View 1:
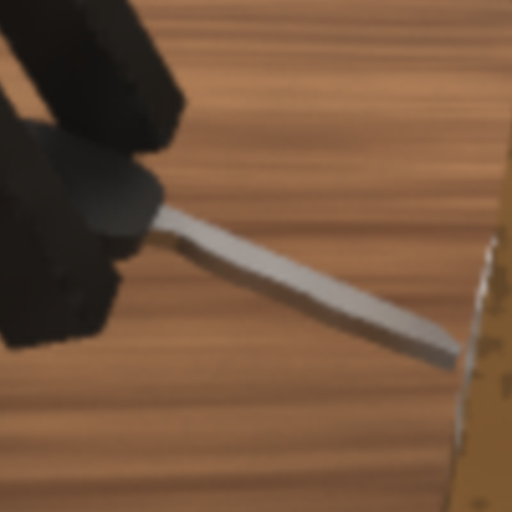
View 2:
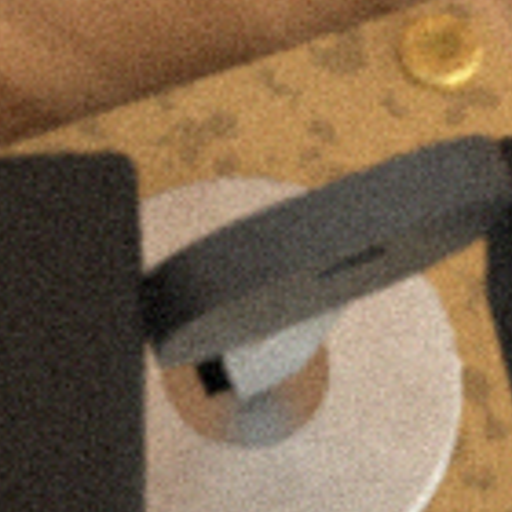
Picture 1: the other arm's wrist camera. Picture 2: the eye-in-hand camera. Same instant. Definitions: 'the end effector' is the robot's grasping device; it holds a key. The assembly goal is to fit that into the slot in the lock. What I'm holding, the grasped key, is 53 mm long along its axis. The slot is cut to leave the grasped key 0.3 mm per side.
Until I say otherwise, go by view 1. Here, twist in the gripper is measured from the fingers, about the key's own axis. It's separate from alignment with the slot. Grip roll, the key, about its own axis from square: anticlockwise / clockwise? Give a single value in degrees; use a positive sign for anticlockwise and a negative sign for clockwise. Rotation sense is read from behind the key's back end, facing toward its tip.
19.9

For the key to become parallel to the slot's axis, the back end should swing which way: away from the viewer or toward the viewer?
away

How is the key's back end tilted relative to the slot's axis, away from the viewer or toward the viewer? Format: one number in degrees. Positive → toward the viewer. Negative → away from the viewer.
8.0

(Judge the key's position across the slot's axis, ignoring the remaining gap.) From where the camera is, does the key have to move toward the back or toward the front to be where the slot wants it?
back

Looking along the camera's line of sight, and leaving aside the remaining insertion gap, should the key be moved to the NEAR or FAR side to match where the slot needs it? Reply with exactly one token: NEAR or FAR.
FAR

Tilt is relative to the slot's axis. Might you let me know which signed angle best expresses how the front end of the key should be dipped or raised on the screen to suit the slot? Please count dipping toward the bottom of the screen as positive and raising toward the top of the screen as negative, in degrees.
-12.5°

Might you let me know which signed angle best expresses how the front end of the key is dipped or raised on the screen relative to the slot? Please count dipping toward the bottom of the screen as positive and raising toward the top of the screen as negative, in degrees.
+12.5°
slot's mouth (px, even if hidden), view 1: (470, 374)
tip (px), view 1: (457, 359)
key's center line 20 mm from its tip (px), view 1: (277, 281)
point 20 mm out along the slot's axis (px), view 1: (280, 337)
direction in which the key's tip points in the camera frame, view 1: [0.91, 0.40, 0.02]
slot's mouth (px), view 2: (244, 365)
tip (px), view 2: (246, 380)
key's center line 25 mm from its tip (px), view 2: (283, 319)
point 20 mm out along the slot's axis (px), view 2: (246, 242)
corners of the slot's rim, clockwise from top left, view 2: (192, 364), (281, 331), (297, 365), (206, 399)
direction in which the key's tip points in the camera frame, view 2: [0.00, 0.43, 0.90]
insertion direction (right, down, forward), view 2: [0.07, 0.64, 0.77]
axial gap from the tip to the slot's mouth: 1.5 mm
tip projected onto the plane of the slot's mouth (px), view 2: (246, 388)
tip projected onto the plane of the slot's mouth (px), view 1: (471, 362)

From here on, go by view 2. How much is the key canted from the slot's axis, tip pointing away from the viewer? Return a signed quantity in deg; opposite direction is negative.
14.0
